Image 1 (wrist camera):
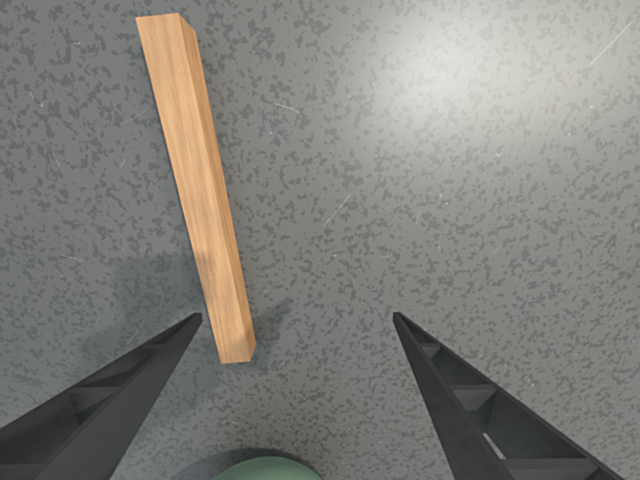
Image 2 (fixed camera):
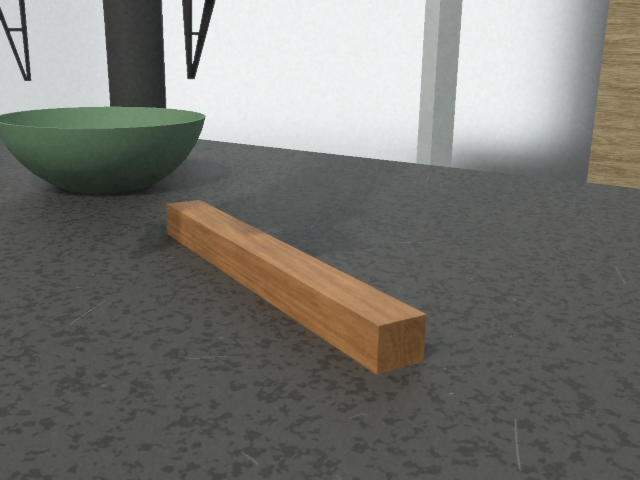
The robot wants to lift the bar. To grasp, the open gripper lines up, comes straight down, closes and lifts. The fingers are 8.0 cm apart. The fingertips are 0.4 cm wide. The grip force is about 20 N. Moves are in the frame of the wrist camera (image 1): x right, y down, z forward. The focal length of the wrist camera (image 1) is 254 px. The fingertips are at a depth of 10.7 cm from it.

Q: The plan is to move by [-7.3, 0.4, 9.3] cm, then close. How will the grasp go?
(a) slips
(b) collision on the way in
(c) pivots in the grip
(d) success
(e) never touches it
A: e

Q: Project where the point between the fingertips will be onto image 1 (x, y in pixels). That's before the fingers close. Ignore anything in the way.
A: [214, 286]
